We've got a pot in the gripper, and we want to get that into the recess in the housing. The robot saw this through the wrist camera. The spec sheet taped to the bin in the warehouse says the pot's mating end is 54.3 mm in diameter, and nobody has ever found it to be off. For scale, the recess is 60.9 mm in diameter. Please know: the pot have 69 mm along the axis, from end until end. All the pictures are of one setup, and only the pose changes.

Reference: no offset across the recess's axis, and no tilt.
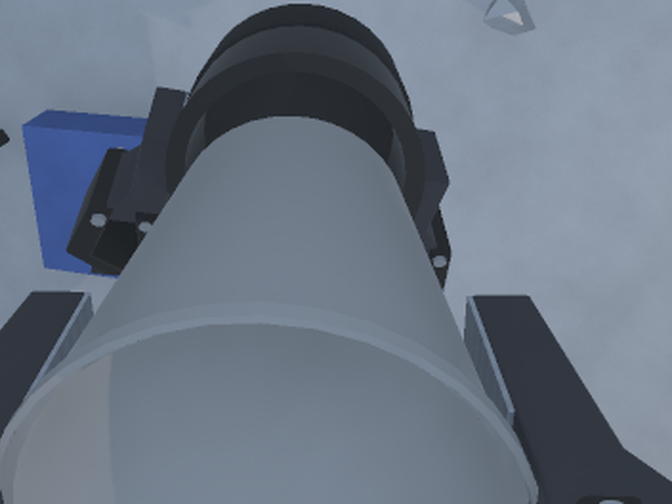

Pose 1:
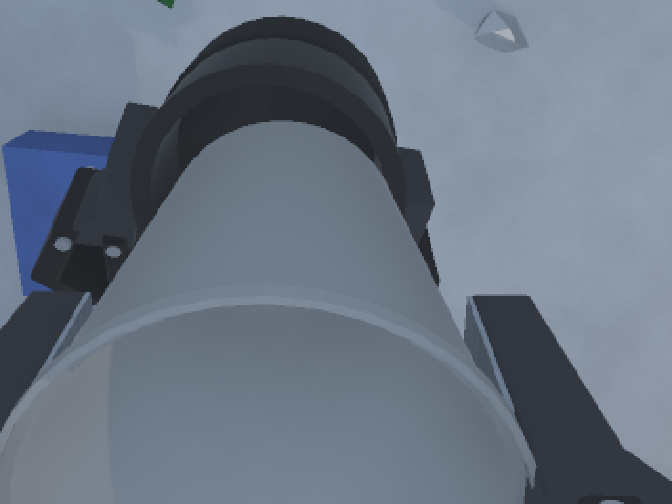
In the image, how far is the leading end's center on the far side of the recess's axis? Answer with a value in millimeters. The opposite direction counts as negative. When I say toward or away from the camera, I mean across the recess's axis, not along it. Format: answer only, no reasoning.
1.0
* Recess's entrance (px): (267, 197)
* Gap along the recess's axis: 11.7 mm

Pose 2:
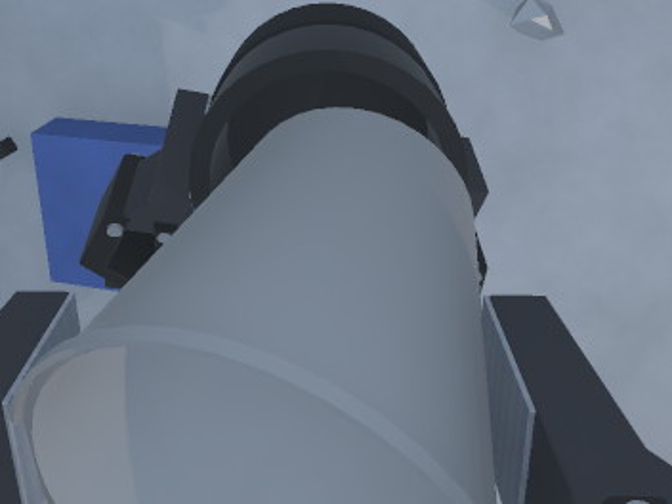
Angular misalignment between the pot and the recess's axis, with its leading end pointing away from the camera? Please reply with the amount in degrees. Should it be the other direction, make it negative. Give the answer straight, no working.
-6
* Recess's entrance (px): (327, 184)
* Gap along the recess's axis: 13.7 mm

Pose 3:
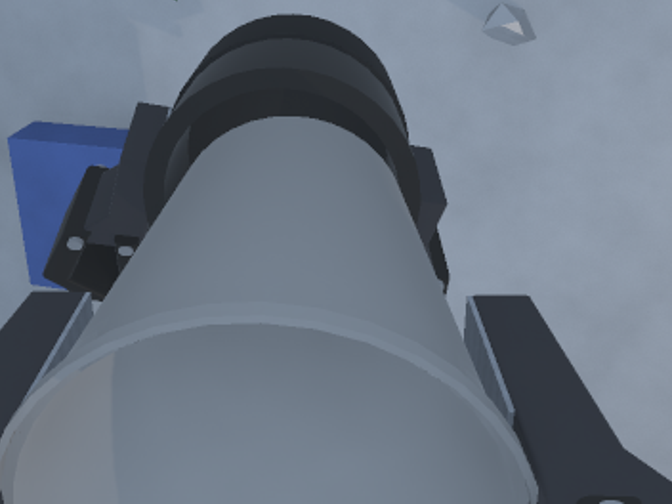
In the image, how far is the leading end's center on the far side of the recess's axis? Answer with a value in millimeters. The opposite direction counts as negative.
-1.1
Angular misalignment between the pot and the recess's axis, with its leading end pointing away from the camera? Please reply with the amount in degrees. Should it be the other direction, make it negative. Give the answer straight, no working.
-1
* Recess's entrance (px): (281, 200)
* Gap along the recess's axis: 11.2 mm

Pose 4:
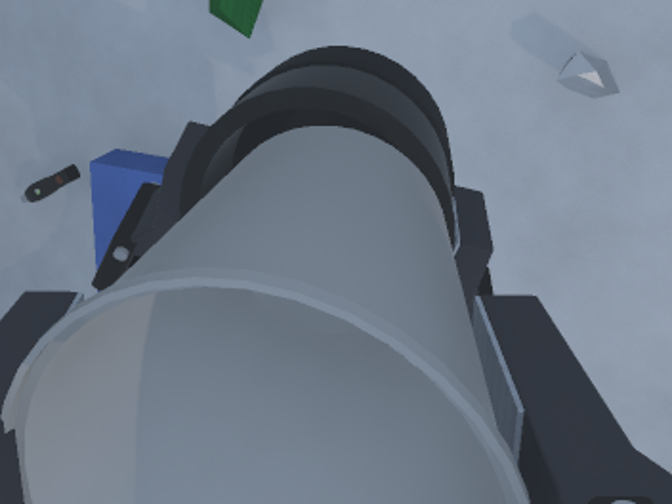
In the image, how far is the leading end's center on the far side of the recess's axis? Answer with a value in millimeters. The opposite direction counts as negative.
-4.2
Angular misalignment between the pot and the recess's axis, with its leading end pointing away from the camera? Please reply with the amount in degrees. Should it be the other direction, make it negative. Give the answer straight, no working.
-2
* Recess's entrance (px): (310, 223)
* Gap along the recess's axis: 9.0 mm

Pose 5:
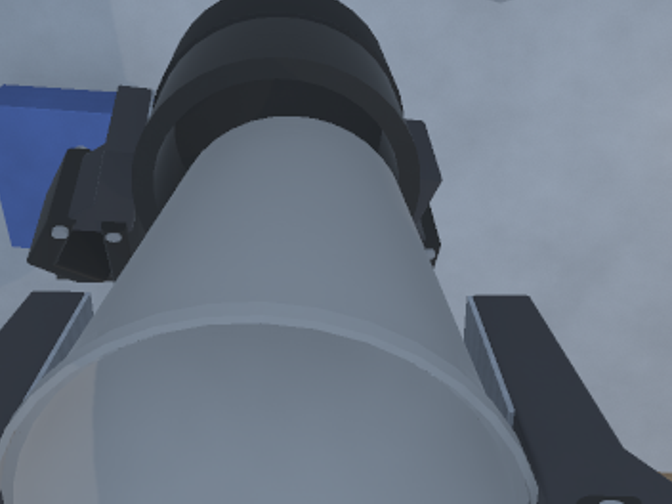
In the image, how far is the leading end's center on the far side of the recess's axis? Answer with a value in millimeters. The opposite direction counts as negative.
3.5
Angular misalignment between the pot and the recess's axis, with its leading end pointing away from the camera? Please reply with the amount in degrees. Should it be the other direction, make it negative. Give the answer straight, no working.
6
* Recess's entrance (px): (277, 190)
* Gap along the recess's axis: 7.7 mm
